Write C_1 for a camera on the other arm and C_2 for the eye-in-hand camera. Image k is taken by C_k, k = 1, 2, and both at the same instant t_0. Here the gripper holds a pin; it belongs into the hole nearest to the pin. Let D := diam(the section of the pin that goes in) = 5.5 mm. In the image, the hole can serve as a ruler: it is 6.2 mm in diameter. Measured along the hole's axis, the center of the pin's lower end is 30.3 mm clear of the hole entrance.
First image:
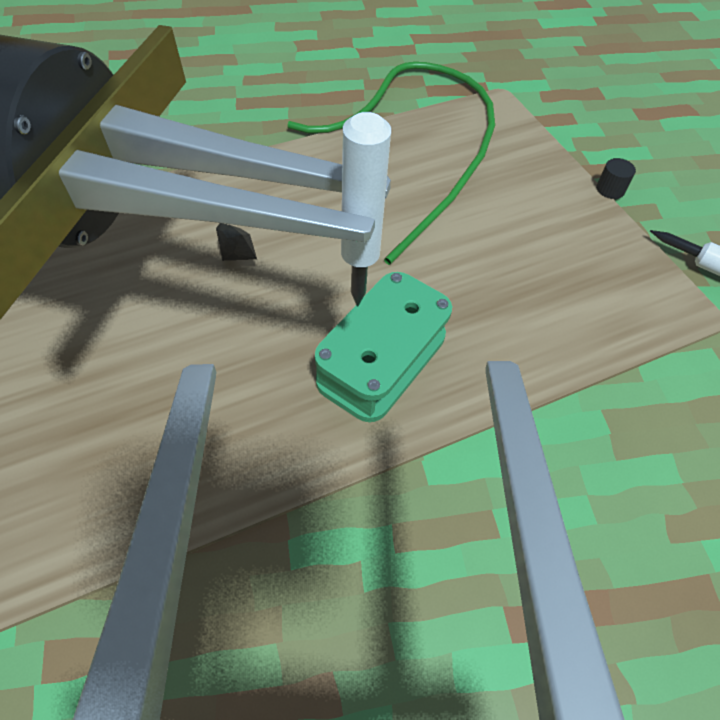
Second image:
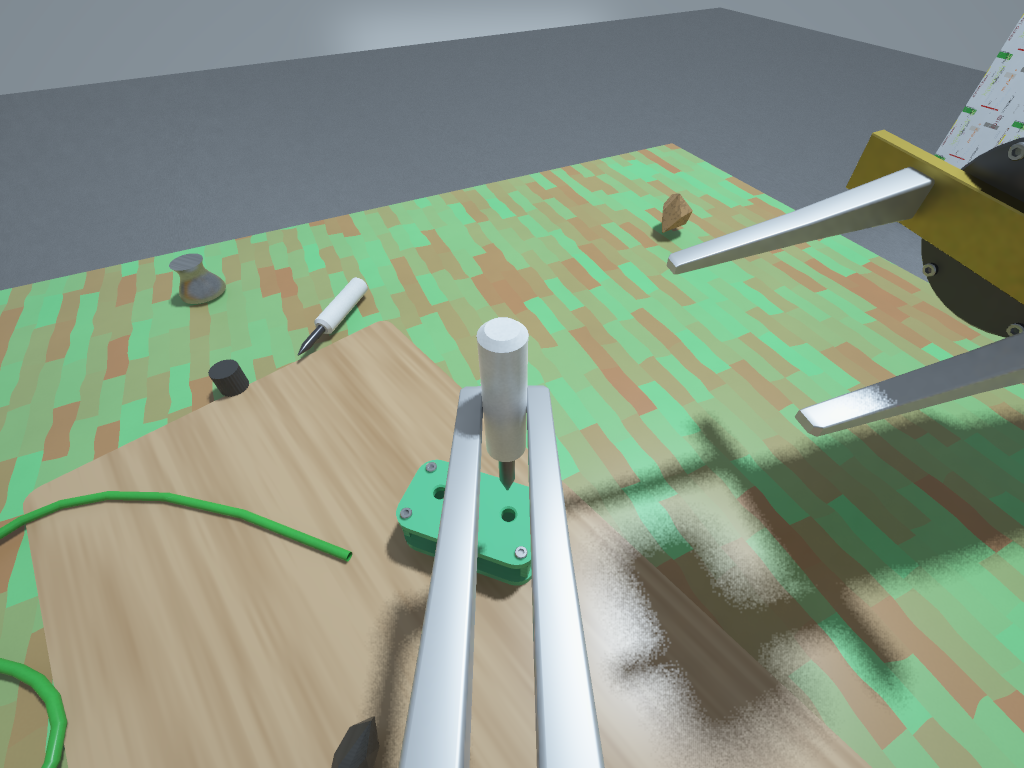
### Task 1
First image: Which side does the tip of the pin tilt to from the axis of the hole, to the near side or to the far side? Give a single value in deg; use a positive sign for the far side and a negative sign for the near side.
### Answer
0
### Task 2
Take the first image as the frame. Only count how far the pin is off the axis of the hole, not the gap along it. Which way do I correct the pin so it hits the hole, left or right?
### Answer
right
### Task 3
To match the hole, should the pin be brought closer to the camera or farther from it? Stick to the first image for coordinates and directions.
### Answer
Closer
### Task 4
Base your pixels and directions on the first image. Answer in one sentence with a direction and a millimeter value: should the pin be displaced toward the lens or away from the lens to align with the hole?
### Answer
It should be displaced 1.1 mm toward the lens.
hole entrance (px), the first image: [368, 355]
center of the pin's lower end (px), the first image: [357, 305]
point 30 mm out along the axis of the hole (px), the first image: [372, 309]
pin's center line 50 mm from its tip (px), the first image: [363, 201]
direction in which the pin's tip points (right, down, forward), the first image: [-0.04, 0.55, 0.83]
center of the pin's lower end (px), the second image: [507, 489]
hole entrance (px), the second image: [508, 514]
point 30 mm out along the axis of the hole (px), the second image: [507, 476]
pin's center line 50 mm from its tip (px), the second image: [504, 400]
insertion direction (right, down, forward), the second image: [0.01, 0.68, 0.74]
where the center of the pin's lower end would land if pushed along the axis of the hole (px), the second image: [508, 527]
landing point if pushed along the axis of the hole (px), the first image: [355, 352]
